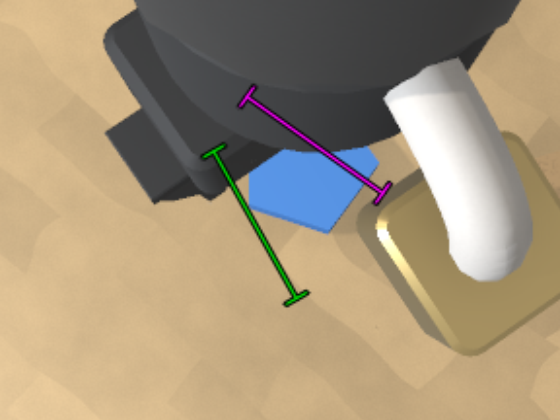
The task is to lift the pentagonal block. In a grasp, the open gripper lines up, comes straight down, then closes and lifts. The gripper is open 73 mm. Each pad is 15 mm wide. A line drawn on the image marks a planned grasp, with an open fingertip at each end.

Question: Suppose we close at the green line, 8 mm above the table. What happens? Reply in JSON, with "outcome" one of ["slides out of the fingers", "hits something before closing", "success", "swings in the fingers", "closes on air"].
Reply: {"outcome": "slides out of the fingers"}
